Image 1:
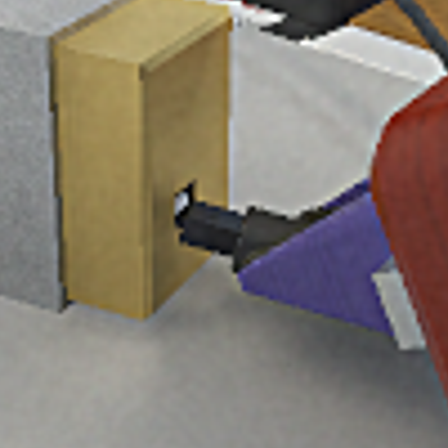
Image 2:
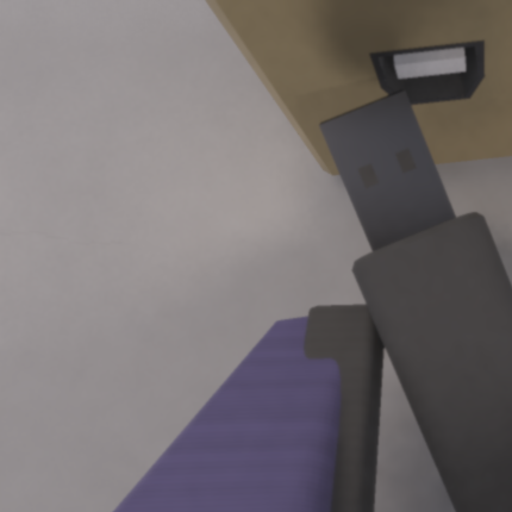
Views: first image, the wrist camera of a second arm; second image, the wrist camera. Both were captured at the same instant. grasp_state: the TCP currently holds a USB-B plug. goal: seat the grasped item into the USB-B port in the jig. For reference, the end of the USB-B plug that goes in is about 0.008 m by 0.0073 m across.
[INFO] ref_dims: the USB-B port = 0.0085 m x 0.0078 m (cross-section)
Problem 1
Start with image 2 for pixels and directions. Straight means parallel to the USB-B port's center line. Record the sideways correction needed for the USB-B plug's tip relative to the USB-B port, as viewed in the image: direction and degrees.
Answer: Right, 17.2°

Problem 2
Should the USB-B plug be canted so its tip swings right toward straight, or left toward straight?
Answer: Right

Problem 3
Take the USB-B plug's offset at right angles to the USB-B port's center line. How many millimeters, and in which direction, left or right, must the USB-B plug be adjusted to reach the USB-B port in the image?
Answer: 6.4 mm, right

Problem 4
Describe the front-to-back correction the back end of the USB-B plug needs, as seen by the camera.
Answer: Leaning toward the camera

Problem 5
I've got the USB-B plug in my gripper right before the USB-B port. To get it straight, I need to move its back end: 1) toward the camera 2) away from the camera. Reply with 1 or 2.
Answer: 1
